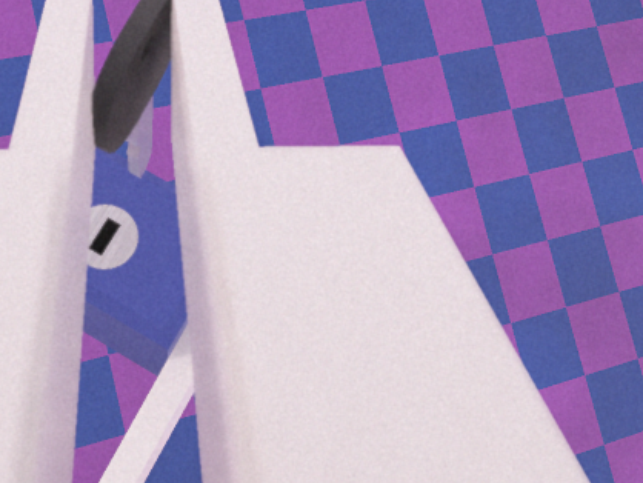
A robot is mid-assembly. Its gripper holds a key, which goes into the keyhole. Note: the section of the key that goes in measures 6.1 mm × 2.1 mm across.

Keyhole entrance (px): [104, 236]
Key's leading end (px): [137, 170]
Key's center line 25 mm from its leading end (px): [137, 111]
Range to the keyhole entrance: 21.5 cm
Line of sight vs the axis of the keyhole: 18 degrees
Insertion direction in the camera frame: [0.01, 0.43, 0.90]
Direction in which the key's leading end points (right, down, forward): [0.01, 0.43, 0.90]
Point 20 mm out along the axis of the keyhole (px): [101, 199]
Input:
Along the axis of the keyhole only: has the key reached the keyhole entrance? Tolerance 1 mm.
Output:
No
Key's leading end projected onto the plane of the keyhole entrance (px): [138, 204]
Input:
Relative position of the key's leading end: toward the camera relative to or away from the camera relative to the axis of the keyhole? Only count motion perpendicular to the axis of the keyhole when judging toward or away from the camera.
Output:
Away
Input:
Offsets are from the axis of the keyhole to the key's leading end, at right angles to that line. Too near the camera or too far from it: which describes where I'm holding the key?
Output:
Too far from it.
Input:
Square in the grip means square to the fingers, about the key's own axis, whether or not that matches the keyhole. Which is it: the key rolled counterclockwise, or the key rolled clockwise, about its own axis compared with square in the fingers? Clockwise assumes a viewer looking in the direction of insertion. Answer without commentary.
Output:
Clockwise
